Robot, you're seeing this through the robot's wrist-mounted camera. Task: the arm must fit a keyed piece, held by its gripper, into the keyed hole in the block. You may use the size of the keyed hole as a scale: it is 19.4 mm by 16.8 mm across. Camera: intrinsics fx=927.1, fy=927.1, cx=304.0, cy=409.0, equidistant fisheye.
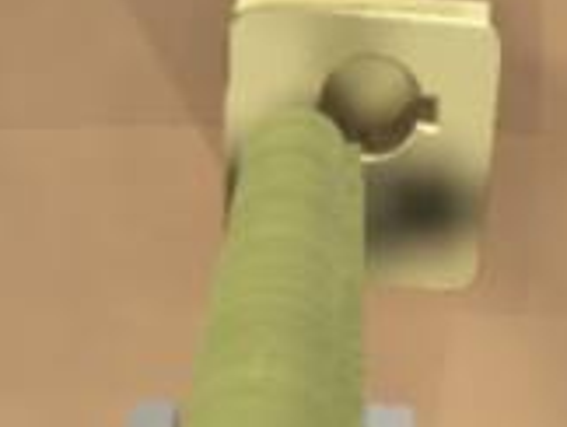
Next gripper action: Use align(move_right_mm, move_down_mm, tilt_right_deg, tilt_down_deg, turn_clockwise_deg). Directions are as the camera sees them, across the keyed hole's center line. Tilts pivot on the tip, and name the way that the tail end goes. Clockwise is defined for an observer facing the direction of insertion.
align(12.0, -6.9, 0, -14, 1)
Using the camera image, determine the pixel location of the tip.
[295, 150]
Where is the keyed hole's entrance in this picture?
[369, 108]
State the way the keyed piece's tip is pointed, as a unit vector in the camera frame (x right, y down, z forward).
[0.05, -0.66, 0.75]
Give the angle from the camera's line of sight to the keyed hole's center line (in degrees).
8°
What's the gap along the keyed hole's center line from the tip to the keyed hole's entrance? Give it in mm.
Can't tell exactly from nearly end-on: roughly 0 to 8 mm. A side view would help.
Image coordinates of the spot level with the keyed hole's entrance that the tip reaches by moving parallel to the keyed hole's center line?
[296, 147]
